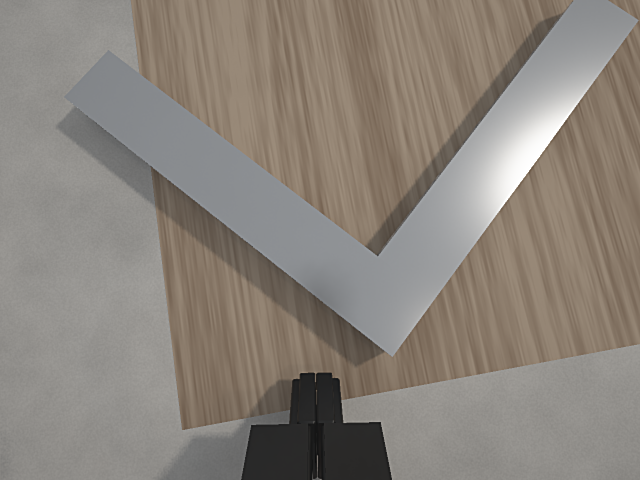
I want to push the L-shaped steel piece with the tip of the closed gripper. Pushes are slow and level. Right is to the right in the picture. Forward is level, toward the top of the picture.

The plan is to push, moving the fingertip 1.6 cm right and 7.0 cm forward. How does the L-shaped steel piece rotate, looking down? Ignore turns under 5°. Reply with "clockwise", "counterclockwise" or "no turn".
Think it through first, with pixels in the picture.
The push goes from [316, 398] to [355, 216].
In the picture, it goes mostly up.
The center of mass is at [369, 171].
The push's line passes through the center of mass.
Pushing up, through the center of mass, slides it with almost no turn.
Answer: no turn

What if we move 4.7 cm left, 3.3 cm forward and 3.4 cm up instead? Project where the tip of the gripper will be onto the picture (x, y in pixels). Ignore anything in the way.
[164, 310]
